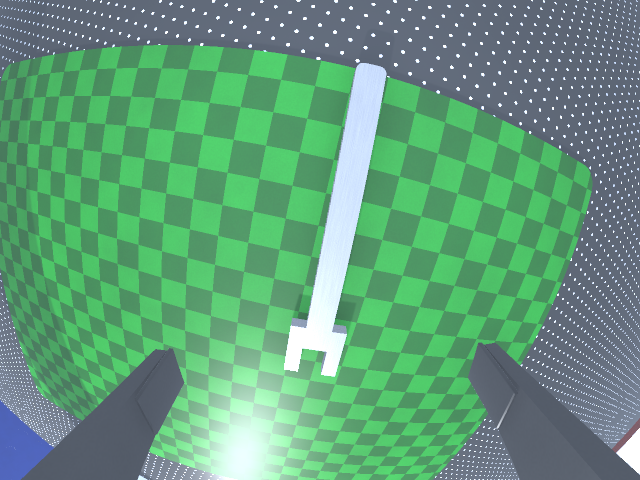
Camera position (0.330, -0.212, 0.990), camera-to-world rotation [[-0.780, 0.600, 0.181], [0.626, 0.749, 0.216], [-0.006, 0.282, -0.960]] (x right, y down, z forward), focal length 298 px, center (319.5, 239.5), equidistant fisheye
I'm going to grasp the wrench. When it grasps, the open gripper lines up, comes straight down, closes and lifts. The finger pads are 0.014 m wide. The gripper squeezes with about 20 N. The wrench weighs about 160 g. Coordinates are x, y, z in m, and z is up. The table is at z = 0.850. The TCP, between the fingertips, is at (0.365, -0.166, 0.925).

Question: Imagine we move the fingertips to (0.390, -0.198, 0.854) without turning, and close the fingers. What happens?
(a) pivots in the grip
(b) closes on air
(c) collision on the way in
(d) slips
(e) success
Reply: c

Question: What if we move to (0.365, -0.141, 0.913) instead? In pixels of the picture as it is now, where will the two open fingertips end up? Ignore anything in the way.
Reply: (244, 387) and (482, 373)

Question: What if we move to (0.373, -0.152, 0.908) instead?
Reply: (212, 370) and (450, 365)

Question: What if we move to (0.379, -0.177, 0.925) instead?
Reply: (133, 357) and (420, 365)

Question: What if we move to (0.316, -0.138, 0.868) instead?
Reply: (348, 271) and (518, 263)
